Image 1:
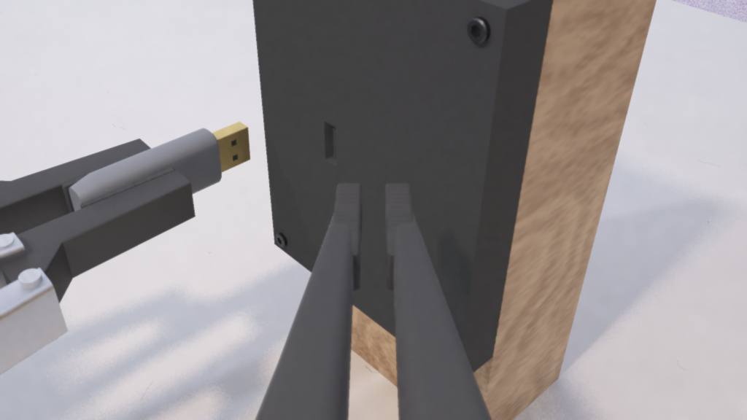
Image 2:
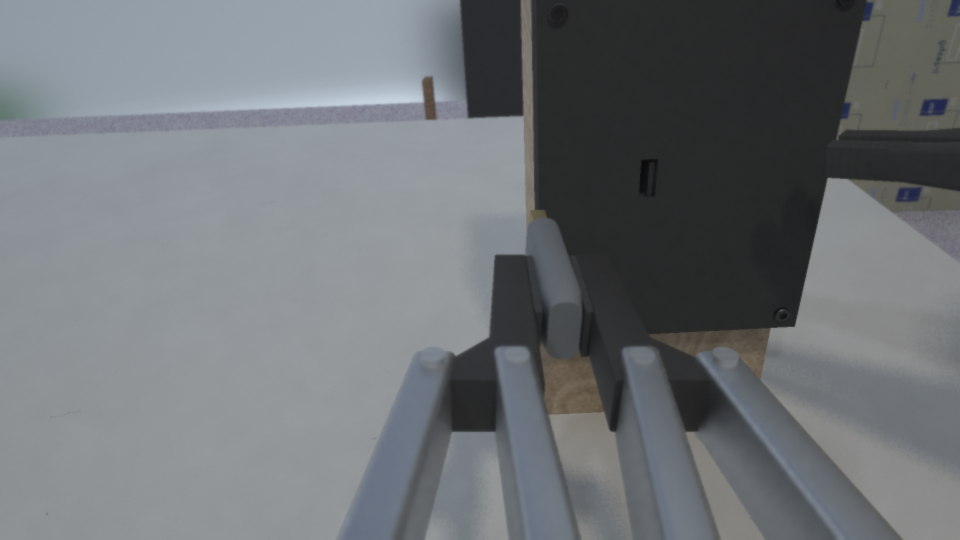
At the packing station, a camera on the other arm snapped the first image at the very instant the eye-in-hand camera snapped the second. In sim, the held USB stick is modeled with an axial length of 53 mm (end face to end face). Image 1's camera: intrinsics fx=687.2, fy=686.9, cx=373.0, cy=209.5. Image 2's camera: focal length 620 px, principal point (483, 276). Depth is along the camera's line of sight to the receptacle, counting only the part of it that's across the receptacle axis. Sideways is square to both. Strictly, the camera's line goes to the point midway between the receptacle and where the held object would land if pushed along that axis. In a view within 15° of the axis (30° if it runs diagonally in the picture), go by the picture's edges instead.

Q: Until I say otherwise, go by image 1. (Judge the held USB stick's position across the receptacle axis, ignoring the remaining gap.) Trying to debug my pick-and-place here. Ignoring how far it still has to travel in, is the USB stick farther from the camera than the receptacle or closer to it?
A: Farther
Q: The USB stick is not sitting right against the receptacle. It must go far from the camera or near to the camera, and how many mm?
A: Near to the camera, by 33.3 mm.
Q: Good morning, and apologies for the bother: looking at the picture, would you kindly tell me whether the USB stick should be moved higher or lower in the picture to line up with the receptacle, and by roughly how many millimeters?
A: Lower, by 10.4 mm
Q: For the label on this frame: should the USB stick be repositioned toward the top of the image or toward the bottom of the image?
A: Bottom
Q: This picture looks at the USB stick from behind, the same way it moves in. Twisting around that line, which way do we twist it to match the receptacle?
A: Counterclockwise.
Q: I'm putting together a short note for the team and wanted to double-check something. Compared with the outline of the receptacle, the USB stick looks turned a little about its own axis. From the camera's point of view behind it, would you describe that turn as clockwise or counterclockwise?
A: Clockwise
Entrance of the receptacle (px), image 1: (330, 144)
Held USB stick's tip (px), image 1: (245, 140)
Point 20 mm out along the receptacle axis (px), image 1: (271, 170)
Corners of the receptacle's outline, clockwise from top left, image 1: (324, 120), (335, 127), (336, 166), (325, 159)
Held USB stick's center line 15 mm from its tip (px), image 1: (203, 158)
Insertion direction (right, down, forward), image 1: [0.73, -0.39, 0.56]
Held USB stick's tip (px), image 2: (536, 228)
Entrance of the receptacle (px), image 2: (648, 179)
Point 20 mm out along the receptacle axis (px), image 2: (666, 205)
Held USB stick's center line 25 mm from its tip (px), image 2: (547, 269)
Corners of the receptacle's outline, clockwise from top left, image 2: (641, 159), (658, 158), (654, 199), (638, 200)
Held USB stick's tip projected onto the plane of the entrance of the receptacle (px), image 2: (534, 220)
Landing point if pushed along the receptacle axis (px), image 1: (262, 133)
